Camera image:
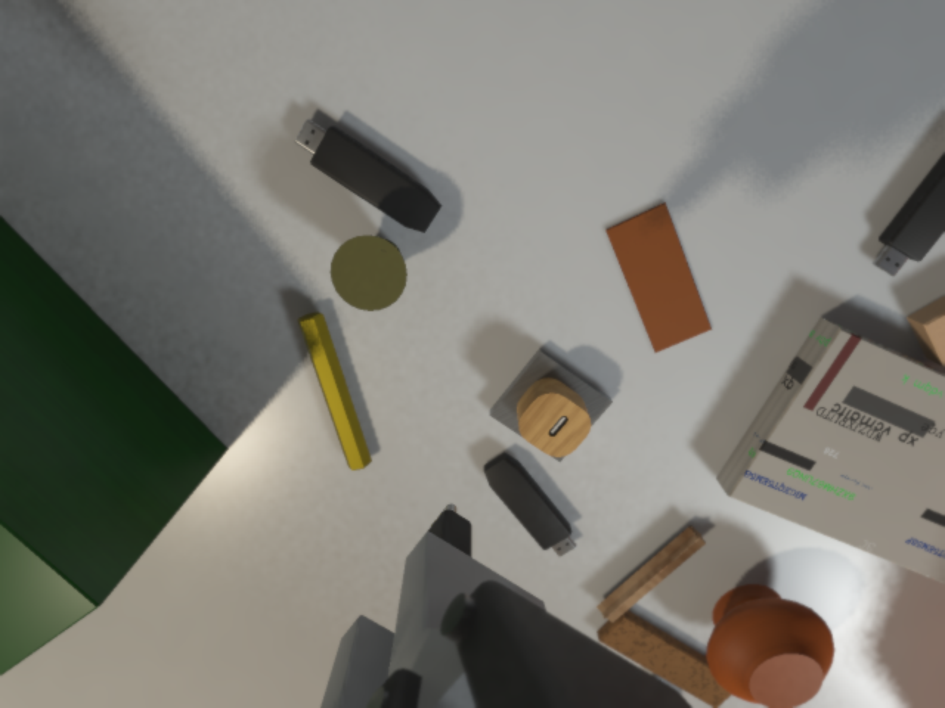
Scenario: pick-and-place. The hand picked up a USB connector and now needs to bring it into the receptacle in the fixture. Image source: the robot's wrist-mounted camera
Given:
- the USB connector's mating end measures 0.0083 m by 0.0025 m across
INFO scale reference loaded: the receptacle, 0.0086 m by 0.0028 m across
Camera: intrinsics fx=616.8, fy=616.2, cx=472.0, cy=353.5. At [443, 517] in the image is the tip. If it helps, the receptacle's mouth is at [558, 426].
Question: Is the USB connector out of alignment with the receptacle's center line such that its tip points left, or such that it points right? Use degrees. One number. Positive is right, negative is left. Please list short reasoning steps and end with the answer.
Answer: Tip at [443, 517]
10 mm back along its center line: [441, 545]
If it were straight, that would be at [440, 546]
The difference has a component of 1.5 px right
At about 4.95 px/mm, that's 1.5 / 4.95 = 0.3 mm
Its rear end leans asin(0.3 / 10) = 2° that way, so its tip points left
=> -2

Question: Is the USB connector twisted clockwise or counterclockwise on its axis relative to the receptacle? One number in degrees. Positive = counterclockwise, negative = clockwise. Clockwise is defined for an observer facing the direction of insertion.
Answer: 0

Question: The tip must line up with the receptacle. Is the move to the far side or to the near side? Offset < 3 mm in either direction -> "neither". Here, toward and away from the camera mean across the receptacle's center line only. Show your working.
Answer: Tip at [443, 517], receptacle at [558, 426]
Gap along the axis ≈ 65.3 mm
Pushed straight in, it lands at [456, 397]
Its miss has a component of 36.8 px to the near side
Scale that way ≈ 2.86 px/mm
Offset = 36.8 / 2.86 = 12.9 mm
=> Far side

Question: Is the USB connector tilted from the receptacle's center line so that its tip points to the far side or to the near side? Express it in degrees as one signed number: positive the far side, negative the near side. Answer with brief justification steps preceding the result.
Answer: If it were straight, the USB connector would be seen about 35° from end-on
It's seen about 32° from end-on
Its rear end leans 35 - 32 = 3° to the near side, so its tip points to the far side
=> 3

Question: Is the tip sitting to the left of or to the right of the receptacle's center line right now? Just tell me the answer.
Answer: Left

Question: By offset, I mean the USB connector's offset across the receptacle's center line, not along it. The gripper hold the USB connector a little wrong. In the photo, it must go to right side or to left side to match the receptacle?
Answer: Right side

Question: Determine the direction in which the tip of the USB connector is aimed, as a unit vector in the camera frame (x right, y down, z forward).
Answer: [-0.01, -0.30, 0.95]

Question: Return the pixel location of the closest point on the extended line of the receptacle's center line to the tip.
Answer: [591, 557]
